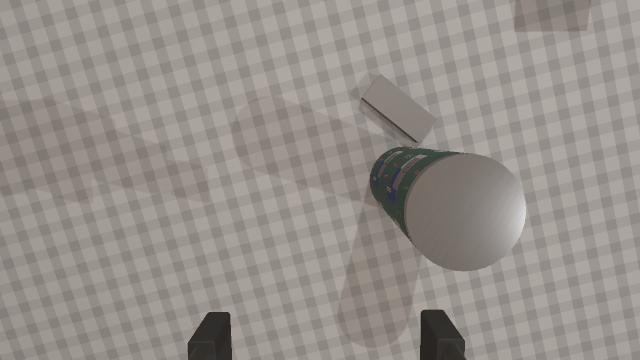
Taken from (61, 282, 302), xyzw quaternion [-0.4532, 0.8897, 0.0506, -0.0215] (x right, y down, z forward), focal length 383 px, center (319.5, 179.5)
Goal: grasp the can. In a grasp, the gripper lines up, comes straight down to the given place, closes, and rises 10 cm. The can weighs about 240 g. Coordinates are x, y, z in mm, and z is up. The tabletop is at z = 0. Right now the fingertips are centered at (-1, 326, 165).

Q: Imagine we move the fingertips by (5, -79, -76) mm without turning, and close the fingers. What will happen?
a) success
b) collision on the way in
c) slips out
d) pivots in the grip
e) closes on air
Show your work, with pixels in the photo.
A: Open fingertips: (371, 184) and (498, 182)
Their height above the table: 89 mm
Way in: clear.
The fingers overlap it by 45 mm from their tips.
Width at the pads: 52 mm
Once gripped, the pads press on it head-on.
Weight: about 240 g
Center of mass: (425, 192), 8 mm horizontally from the middle of where it's gripped
The pads can hold that.
Answer: a

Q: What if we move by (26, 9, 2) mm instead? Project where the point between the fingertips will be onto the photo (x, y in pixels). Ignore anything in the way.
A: (264, 303)

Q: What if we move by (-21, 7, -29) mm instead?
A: (340, 350)
